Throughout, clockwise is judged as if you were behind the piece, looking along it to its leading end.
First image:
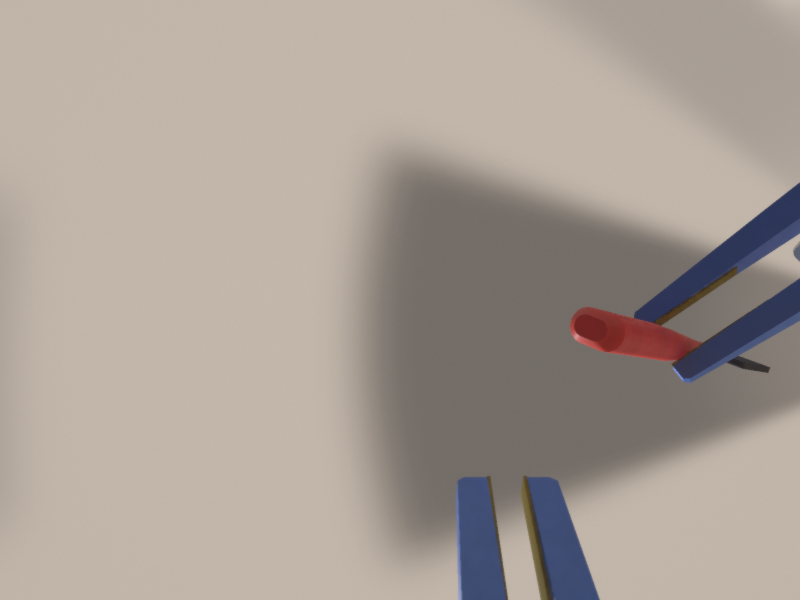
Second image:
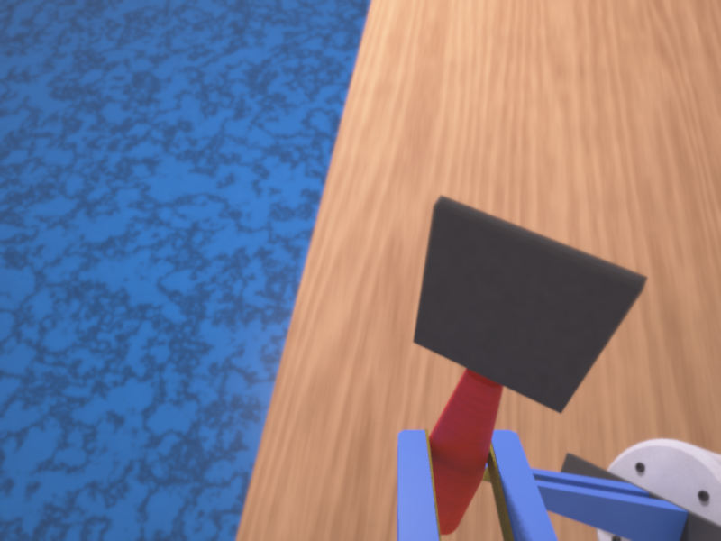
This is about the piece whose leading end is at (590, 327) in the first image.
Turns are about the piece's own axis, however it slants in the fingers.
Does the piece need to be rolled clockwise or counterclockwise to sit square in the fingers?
counterclockwise
